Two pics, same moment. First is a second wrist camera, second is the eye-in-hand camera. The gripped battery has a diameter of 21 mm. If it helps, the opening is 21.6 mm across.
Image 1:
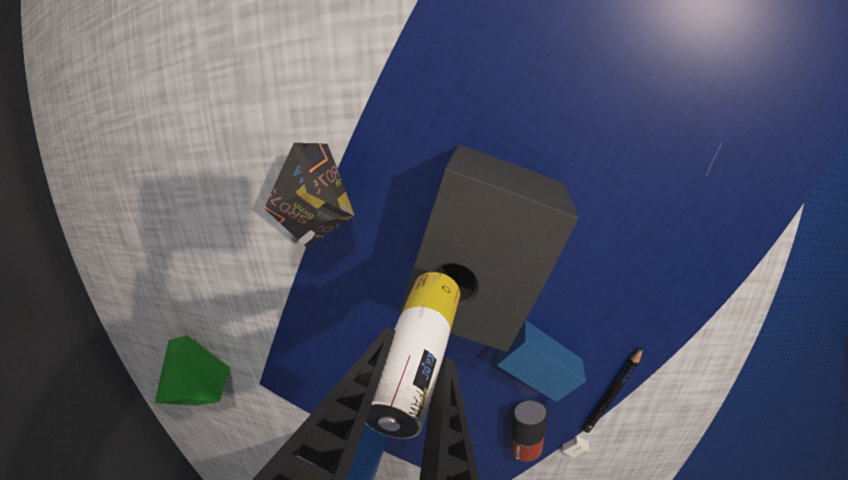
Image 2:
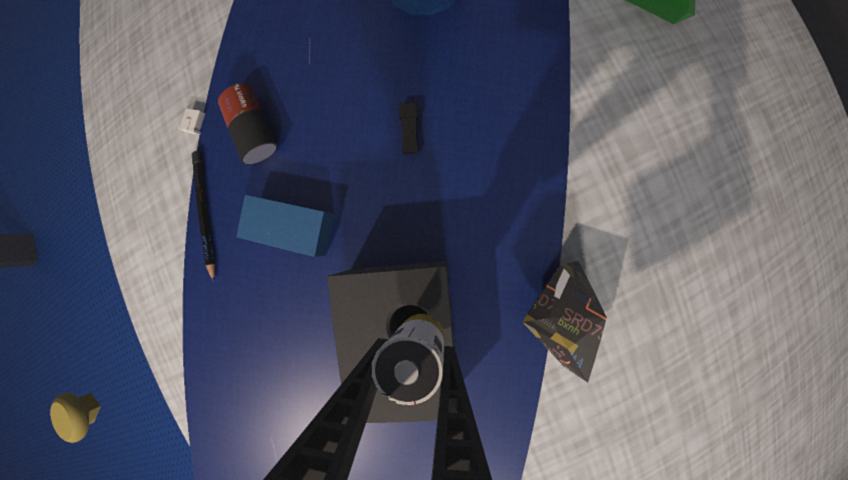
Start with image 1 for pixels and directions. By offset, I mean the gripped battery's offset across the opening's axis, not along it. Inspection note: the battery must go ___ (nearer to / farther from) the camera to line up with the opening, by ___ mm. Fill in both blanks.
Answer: Farther from, 3 mm
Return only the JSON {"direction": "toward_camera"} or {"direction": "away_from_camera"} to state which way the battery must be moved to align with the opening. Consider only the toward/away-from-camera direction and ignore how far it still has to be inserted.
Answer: {"direction": "away_from_camera"}
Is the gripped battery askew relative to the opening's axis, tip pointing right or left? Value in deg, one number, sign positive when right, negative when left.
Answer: 1
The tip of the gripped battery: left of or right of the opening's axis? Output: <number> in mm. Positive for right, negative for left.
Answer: -6
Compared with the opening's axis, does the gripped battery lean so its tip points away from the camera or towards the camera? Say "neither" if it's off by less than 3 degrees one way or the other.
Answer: towards
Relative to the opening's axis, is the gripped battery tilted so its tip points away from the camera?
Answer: no
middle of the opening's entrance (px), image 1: (452, 285)
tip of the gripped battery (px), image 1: (436, 291)
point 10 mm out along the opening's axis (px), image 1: (449, 297)
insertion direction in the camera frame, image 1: [0.20, -0.44, 0.88]
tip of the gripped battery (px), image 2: (422, 336)
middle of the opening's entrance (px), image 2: (410, 326)
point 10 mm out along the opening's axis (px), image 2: (408, 331)
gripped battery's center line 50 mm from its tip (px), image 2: (412, 357)
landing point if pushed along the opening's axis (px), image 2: (423, 330)
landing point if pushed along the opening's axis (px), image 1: (441, 276)
